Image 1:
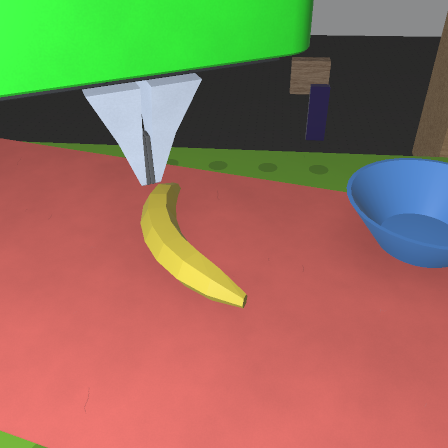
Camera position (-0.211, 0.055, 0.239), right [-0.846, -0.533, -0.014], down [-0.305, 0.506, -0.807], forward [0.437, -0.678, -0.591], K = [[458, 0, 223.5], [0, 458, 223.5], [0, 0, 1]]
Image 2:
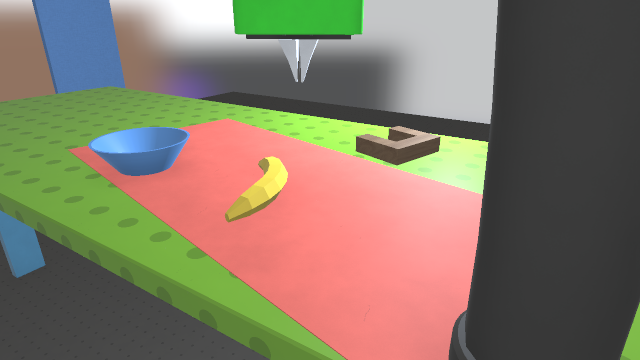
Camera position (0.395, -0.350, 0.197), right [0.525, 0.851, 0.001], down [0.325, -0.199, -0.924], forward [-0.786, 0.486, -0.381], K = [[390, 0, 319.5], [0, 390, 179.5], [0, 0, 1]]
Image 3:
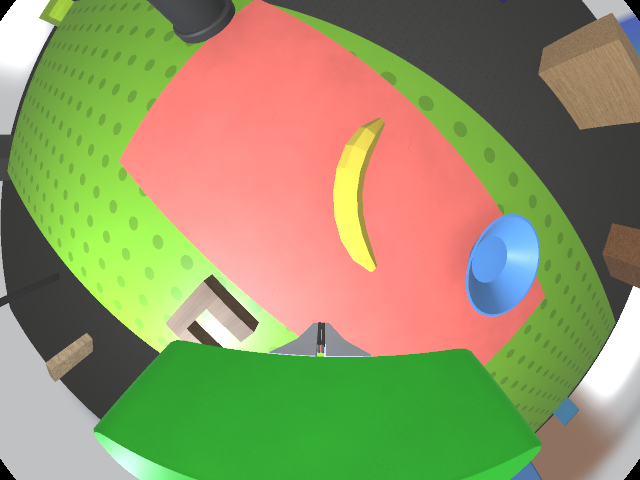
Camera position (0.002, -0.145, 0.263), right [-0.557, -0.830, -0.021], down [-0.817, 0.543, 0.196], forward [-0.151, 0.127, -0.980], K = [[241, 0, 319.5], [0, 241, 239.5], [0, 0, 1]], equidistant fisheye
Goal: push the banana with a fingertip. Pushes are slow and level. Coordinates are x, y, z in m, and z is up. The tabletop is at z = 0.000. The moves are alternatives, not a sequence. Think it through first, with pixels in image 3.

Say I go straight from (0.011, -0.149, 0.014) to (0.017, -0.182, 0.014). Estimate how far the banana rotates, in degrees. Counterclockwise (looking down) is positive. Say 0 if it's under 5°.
Center of mass: (355, 193)
Path: (323, 183) to (346, 161)
Looking along the push, its line passes 0.031 m left of the center of mass.
Pushing on the left turns it clockwise.
Answer: -10

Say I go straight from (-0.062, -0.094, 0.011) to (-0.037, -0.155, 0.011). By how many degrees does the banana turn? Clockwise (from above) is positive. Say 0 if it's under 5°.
Center of mass: (355, 193)
Path: (319, 268) to (353, 218)
Looking along the push, its line passes 0.013 m right of the center of mass.
Pushing on the right turns it counterclockwise.
Answer: -15
